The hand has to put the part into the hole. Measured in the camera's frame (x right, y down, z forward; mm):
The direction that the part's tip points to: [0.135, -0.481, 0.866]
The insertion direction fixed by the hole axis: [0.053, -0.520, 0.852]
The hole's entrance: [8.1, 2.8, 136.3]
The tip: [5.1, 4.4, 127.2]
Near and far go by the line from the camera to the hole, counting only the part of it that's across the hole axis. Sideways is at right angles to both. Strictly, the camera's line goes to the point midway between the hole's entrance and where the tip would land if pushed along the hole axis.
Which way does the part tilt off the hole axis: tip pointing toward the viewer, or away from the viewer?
Away
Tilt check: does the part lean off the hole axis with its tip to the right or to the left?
Right
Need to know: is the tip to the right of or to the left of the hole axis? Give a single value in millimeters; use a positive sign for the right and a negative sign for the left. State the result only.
-2
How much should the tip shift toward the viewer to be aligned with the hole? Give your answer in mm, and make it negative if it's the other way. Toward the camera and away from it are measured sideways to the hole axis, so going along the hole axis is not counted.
-3
